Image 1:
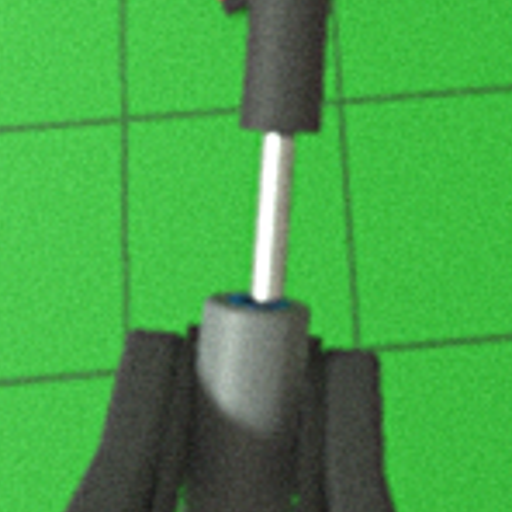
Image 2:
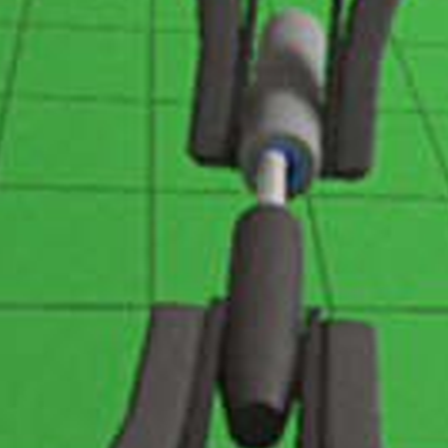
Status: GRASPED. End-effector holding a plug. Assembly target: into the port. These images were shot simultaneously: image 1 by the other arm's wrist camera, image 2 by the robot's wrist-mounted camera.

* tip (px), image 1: (267, 300)
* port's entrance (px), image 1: (258, 301)
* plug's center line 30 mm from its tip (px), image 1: (288, 24)
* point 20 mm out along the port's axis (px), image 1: (277, 115)
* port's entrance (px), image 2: (278, 166)
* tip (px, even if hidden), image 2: (272, 160)
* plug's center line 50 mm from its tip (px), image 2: (256, 420)
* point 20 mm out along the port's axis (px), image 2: (270, 251)
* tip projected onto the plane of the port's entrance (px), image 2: (272, 159)
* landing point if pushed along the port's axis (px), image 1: (267, 304)

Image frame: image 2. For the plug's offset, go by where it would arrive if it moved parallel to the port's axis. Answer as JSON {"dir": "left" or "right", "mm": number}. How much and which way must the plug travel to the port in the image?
{"dir": "right", "mm": 1.1}

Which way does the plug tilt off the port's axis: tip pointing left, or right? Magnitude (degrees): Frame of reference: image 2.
left, 2°

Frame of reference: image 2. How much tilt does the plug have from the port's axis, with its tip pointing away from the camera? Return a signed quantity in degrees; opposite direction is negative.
0

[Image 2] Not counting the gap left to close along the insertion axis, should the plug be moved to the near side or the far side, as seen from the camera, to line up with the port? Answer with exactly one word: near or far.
far

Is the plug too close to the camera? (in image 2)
Yes.
